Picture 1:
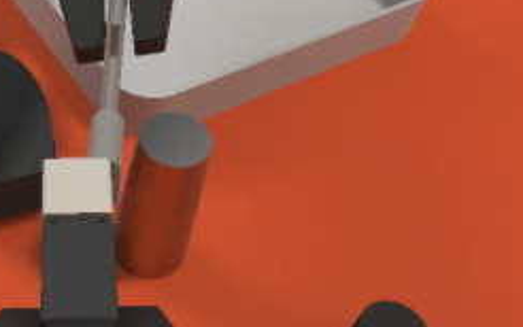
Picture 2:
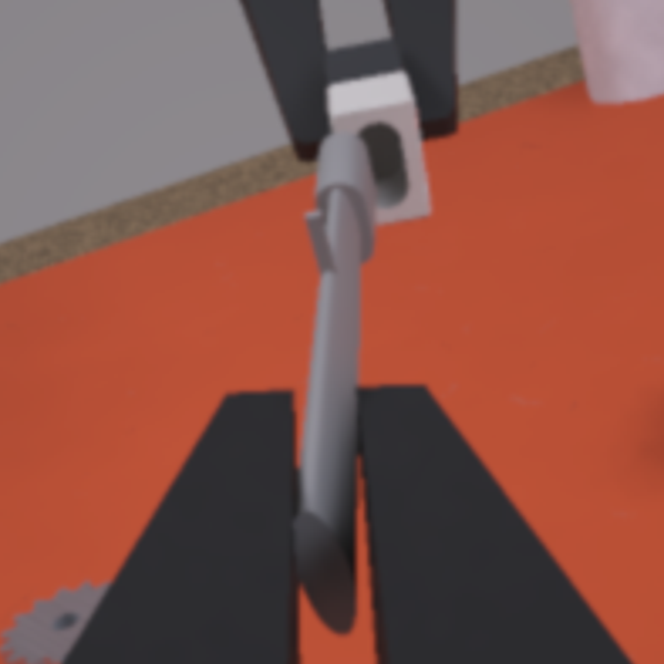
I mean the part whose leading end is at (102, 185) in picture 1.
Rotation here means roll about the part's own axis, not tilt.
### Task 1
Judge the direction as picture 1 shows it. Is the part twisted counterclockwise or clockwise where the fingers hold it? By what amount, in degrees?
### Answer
clockwise, 11°
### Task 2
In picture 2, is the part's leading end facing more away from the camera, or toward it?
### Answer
away
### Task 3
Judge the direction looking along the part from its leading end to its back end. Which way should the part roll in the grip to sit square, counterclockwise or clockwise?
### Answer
counterclockwise
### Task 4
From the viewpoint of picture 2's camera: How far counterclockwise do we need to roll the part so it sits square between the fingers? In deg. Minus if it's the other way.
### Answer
-11
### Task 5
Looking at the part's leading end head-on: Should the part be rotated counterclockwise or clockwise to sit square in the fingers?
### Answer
counterclockwise
